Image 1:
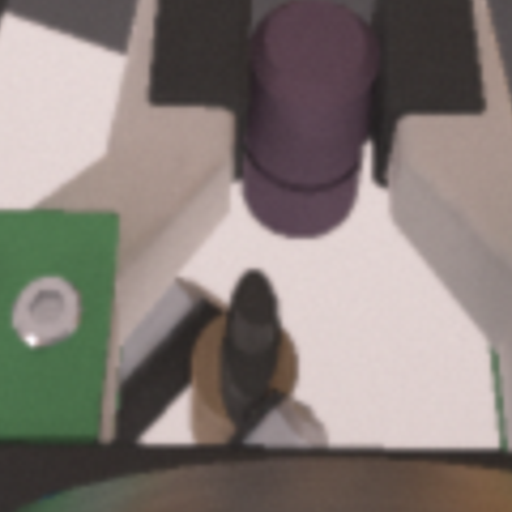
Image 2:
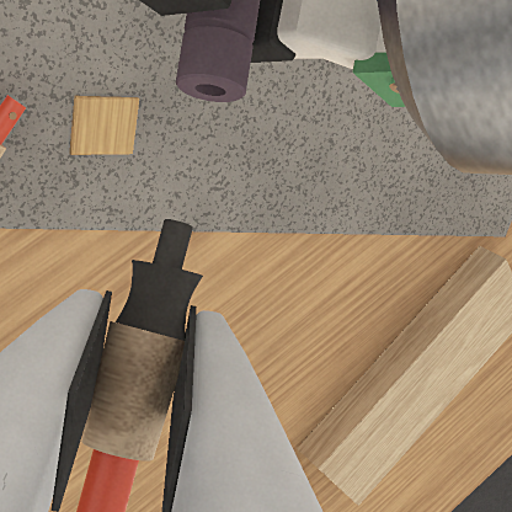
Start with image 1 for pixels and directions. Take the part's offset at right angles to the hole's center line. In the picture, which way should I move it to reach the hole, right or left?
right
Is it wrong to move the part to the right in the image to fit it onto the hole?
No
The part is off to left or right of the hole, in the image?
Left
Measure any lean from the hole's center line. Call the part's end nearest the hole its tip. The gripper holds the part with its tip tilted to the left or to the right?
The tip is tilted to the right.
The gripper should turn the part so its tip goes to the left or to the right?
So the tip goes to the left.
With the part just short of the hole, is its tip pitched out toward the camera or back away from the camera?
Out toward the camera
